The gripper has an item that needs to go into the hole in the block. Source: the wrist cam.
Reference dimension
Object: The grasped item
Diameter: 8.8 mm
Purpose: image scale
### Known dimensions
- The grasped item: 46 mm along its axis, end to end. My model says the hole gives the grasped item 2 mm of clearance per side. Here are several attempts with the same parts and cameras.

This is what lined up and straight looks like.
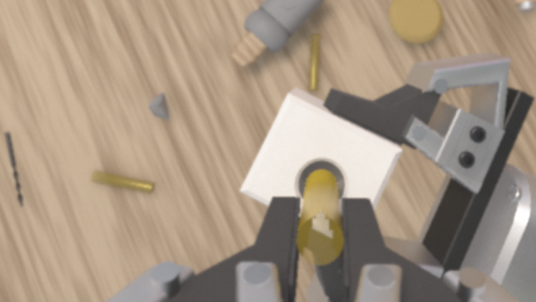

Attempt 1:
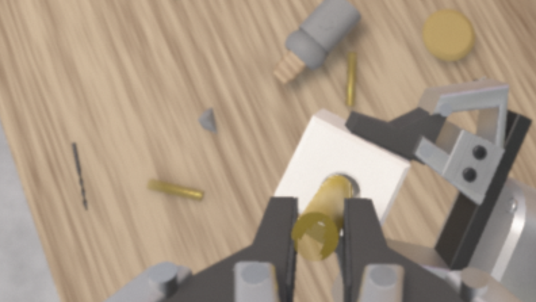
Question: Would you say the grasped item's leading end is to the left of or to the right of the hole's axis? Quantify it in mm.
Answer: right, 0.5 mm

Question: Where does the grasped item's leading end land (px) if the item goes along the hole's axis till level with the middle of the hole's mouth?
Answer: (342, 172)

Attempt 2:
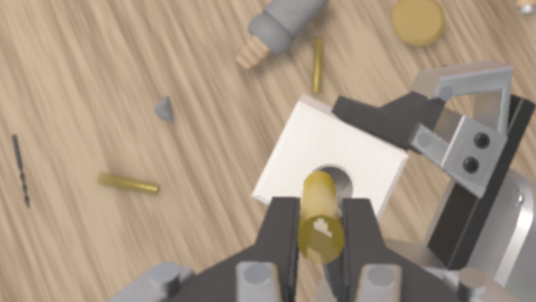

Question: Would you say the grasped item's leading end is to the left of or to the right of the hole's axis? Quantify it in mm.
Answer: left, 3.2 mm

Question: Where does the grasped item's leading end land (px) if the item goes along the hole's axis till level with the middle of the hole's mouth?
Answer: (319, 182)

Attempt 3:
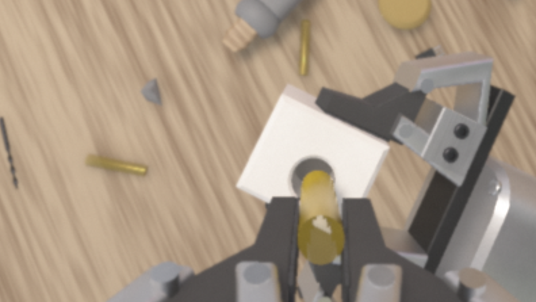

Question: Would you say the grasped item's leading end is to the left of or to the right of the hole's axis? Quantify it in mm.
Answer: right, 1.2 mm

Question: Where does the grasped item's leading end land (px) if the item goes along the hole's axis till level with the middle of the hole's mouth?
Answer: (317, 178)

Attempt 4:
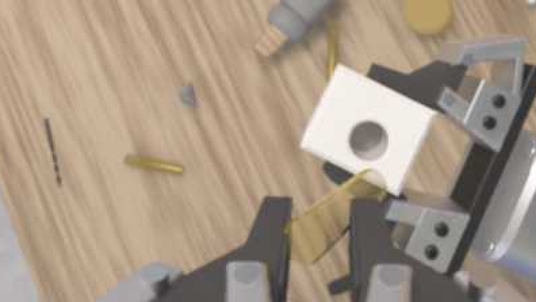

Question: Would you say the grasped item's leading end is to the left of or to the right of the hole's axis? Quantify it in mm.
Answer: left, 1.8 mm

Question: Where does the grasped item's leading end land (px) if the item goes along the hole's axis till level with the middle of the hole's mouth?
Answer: (363, 164)

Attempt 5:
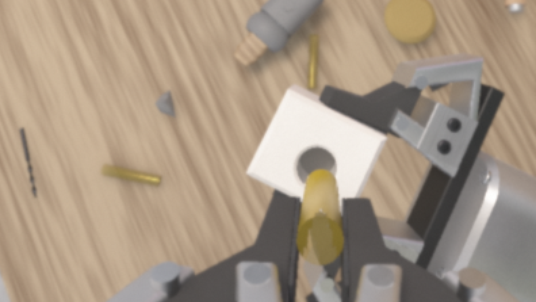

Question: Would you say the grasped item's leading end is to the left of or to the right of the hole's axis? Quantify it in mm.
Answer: right, 1.6 mm

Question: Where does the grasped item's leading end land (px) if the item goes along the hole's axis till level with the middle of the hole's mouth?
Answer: (321, 168)
